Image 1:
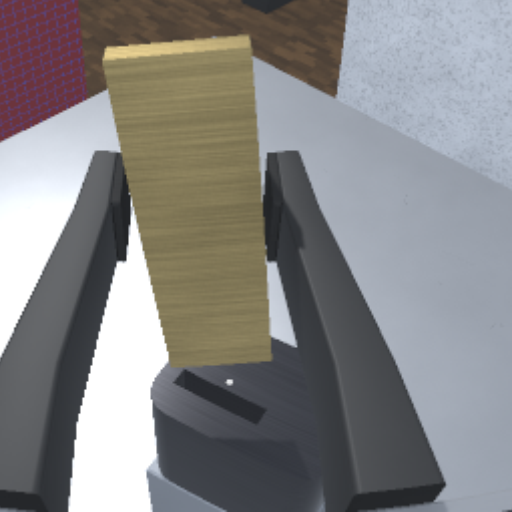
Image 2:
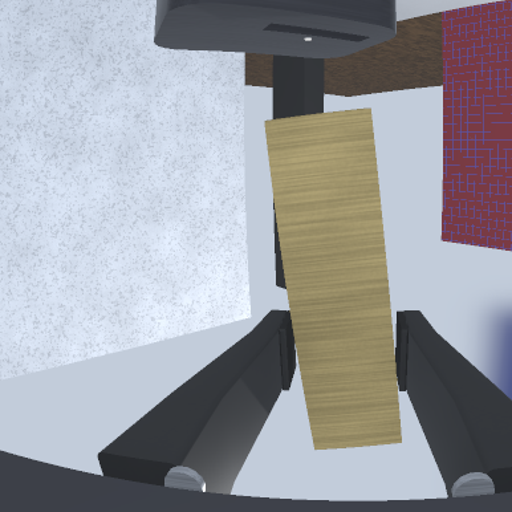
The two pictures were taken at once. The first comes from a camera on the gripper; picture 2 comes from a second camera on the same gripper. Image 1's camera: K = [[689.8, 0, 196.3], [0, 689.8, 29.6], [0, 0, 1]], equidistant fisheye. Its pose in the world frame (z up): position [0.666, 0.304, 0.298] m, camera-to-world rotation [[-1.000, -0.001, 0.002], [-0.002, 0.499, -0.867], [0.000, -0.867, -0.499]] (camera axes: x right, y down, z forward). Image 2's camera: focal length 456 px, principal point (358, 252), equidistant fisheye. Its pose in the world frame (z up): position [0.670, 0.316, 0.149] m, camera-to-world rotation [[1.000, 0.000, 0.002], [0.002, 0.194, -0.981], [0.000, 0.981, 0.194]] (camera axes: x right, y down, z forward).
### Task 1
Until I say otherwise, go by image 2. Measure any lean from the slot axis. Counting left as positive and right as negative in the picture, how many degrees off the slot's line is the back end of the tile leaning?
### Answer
-6°
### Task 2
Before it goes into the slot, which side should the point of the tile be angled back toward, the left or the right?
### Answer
It should be angled back toward the right.
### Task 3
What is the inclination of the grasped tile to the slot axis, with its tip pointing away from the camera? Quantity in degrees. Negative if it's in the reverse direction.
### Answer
-1
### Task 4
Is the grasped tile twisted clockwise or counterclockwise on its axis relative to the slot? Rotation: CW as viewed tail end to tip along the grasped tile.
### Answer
Counterclockwise
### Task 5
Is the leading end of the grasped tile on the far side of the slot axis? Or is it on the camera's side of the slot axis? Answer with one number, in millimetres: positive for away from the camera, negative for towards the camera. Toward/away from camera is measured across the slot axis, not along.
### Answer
0
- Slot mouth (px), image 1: (219, 396)
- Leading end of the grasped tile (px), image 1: (221, 358)
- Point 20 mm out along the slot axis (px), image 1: (221, 361)
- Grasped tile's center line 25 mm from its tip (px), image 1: (212, 301)
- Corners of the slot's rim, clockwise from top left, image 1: (184, 368), (267, 409), (257, 425), (173, 383)
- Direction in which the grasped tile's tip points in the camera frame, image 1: [0.11, 0.87, 0.47]
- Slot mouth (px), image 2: (318, 32)
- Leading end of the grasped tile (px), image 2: (317, 114)
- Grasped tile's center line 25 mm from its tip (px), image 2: (328, 210)
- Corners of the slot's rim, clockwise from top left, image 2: (262, 30), (270, 23), (370, 37), (358, 42)
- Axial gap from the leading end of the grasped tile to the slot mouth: 22 mm
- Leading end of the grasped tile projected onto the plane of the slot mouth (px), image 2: (318, 32)
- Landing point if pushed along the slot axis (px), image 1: (219, 396)
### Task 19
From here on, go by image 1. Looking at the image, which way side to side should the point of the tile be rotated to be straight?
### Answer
Left
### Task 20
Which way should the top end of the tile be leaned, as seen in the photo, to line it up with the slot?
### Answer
Right
